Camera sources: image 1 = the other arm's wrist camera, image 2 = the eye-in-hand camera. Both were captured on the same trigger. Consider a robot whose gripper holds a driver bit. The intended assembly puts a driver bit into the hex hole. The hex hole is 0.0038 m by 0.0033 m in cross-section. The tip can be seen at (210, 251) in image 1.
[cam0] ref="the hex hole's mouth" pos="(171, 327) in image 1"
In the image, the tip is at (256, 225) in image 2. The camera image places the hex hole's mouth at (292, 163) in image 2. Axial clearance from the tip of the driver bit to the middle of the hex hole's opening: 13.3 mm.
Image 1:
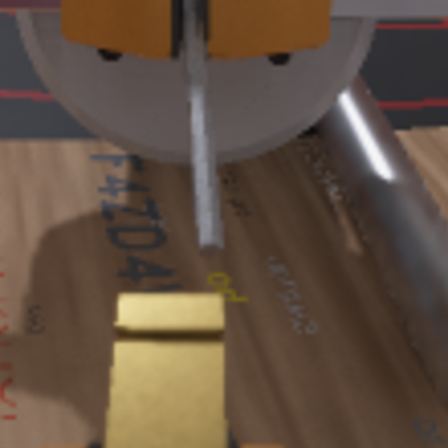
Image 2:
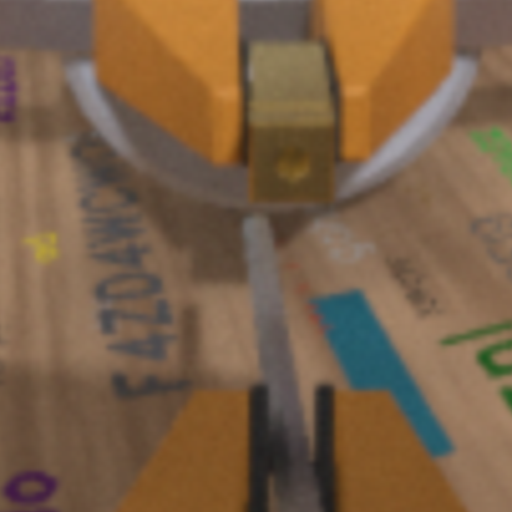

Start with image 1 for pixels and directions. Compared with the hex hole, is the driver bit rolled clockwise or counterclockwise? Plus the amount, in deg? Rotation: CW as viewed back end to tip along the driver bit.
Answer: Unclear from this view: somewhere between 25 degrees clockwise and 23 degrees counterclockwise. I'd look again from closer, or from another side.
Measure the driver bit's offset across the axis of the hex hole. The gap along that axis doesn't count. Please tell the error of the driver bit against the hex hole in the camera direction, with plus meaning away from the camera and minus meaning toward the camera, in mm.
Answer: +2 mm
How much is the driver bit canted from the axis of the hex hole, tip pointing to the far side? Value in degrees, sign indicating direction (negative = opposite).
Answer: 4
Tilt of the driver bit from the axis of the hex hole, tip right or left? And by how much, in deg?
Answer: Right, 3 degrees
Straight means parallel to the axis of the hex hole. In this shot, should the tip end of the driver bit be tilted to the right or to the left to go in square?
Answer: It should be tilted to the left.
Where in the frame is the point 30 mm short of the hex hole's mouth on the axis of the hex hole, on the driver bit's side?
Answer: (177, 145)
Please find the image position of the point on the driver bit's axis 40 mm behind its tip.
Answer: (193, 40)
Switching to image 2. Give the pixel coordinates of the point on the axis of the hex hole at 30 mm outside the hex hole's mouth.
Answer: (300, 279)
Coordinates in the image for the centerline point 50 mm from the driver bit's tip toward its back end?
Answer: (293, 467)
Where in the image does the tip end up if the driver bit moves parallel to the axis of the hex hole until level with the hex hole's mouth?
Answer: (257, 179)
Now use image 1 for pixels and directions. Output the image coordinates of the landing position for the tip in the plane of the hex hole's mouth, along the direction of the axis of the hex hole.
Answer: (210, 340)
